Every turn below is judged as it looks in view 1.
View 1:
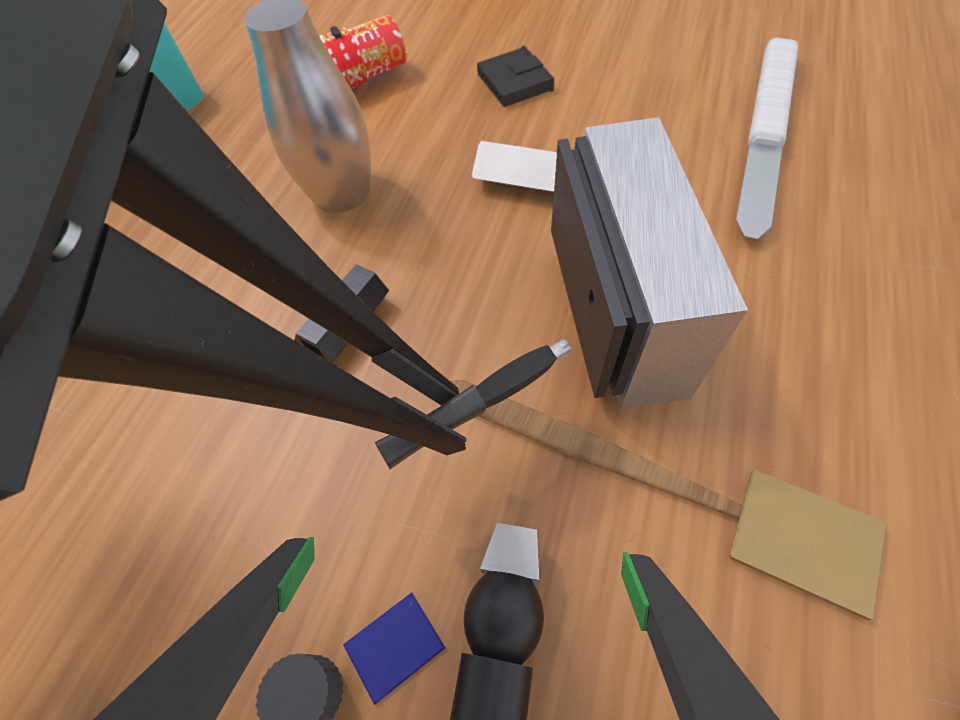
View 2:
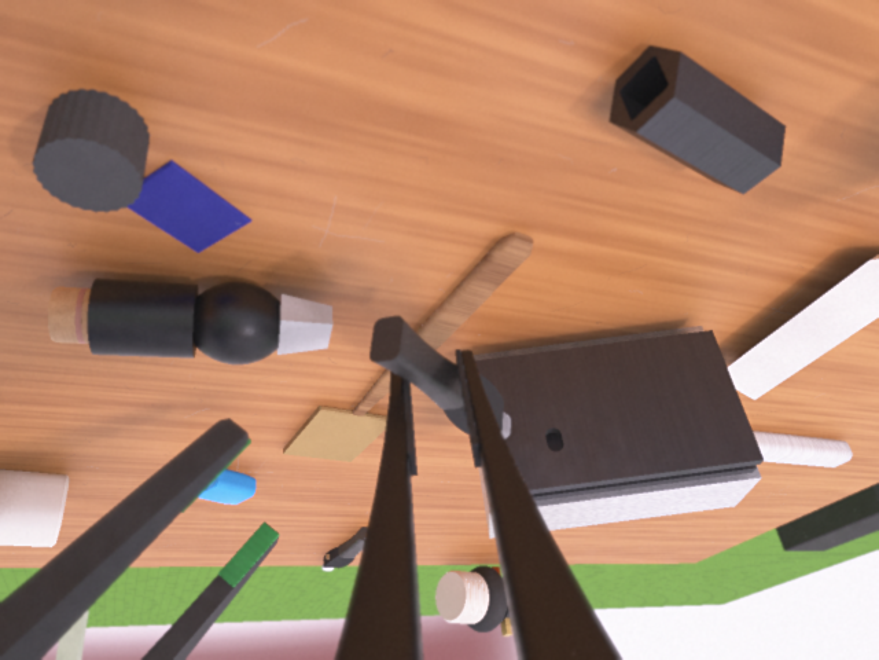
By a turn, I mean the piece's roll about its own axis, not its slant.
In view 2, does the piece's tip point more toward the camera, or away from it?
away
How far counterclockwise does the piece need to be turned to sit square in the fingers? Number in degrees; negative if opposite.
14.0
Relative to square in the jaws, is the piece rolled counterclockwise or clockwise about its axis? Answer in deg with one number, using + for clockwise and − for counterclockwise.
14.0
